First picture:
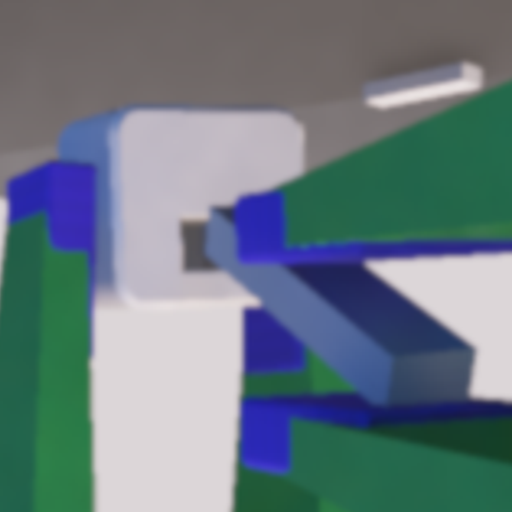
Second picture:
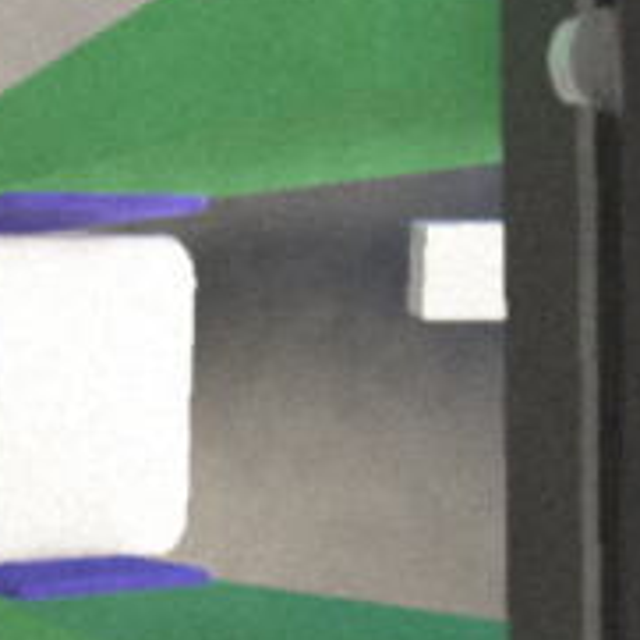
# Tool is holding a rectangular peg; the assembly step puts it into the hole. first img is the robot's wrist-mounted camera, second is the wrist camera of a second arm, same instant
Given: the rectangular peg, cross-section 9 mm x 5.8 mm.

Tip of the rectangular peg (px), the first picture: (243, 227)
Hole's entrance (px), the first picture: (218, 243)
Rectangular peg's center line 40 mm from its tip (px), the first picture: (420, 372)
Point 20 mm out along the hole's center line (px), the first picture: (288, 237)
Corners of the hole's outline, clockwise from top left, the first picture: (181, 218), (251, 217), (253, 269), (184, 271)
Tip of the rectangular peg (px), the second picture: (417, 270)
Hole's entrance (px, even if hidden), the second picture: (147, 392)
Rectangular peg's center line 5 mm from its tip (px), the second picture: (468, 270)
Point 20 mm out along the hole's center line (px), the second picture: (327, 388)
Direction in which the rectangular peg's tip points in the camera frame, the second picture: [-1.00, 0.00, 0.03]
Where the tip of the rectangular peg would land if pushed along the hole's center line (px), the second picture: (146, 269)
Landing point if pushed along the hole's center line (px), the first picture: (139, 239)
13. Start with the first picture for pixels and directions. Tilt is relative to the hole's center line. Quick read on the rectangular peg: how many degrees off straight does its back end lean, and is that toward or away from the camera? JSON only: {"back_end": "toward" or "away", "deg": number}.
{"back_end": "toward", "deg": 2.8}
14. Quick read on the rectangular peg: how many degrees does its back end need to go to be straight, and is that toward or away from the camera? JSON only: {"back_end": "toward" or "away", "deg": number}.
{"back_end": "away", "deg": 2.8}
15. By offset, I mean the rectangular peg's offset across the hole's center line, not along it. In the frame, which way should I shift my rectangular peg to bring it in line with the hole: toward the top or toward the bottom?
bottom
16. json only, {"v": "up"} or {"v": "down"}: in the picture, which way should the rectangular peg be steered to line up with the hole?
{"v": "down"}
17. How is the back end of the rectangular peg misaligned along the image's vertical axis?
Tilted down
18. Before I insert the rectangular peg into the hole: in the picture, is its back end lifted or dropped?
Dropped
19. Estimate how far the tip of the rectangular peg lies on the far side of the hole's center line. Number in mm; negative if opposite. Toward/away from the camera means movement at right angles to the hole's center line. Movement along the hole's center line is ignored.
-11.3
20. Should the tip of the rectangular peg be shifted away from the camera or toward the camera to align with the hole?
Away
